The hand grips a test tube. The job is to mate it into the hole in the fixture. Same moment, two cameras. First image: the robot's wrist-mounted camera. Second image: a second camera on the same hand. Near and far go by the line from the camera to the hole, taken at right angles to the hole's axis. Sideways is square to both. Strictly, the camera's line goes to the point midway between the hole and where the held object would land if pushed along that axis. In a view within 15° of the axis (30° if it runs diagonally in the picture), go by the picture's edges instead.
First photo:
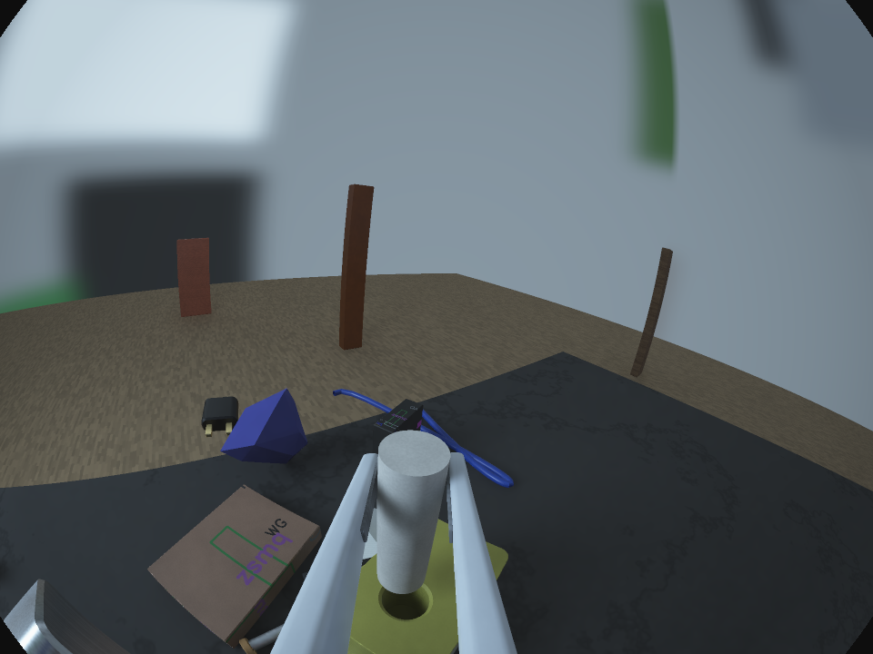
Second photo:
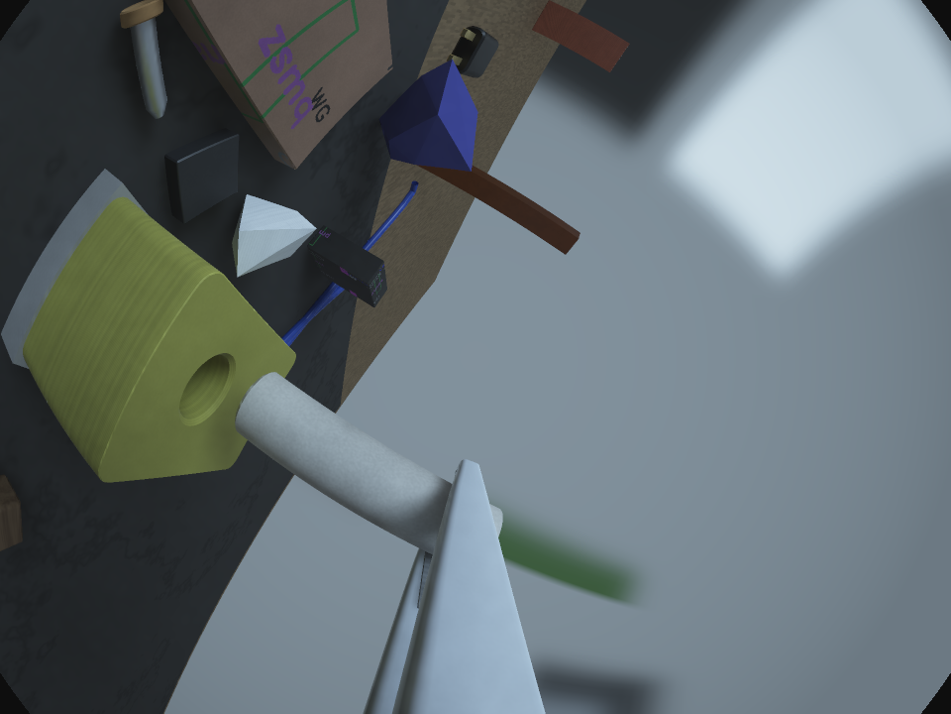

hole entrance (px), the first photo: [405, 598]
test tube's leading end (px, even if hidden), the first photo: [401, 575]
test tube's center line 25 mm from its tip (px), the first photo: [404, 545]
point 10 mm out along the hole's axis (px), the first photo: [407, 589]
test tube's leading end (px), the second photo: [255, 401]
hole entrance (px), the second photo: [208, 390]
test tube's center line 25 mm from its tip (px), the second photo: [327, 452]
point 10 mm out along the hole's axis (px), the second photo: [233, 411]
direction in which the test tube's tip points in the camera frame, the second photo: [-0.85, -0.53, -0.08]
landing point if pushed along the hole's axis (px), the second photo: [223, 376]
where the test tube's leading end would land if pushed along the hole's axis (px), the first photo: [399, 587]

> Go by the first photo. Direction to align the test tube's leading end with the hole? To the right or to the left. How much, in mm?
right, 3 mm

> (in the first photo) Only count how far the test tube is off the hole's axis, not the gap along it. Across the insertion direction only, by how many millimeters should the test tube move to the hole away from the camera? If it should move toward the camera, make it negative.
-6 mm

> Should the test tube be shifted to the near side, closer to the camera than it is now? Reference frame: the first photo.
Yes
